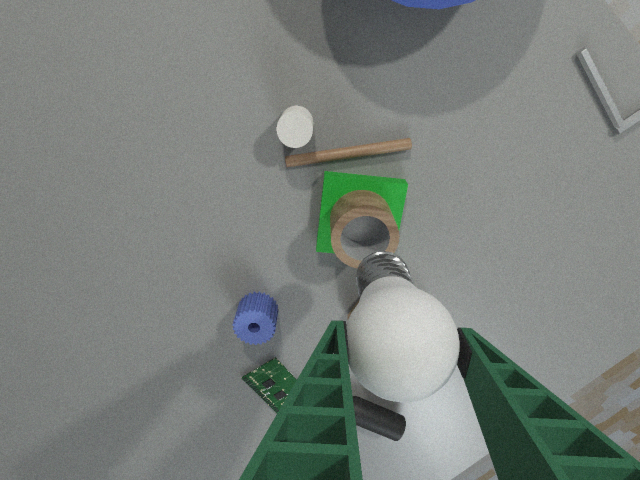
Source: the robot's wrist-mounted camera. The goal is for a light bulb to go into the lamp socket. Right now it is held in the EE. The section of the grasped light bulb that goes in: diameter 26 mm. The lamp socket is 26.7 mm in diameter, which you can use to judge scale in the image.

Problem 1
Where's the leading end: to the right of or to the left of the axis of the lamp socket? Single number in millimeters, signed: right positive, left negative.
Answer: 3.9

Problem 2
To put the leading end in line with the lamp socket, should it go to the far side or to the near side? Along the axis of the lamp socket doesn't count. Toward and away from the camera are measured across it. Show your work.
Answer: Leading end at x=381, y=273, lamp socket at x=365, y=238
Gap along the axis ≈ 27.3 mm
Pushed straight in, it lands at x=375, y=249
Its miss has a component of 12.4 px to the far side
Scale that way ≈ 1.65 px/mm
Offset = 12.4 / 1.65 = 7.5 mm
=> Near side
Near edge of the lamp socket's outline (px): x=359, y=216
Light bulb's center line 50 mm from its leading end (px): x=398, y=336
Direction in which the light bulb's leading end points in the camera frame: [0.00, -0.41, 0.91]
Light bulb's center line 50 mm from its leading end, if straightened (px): x=398, y=336
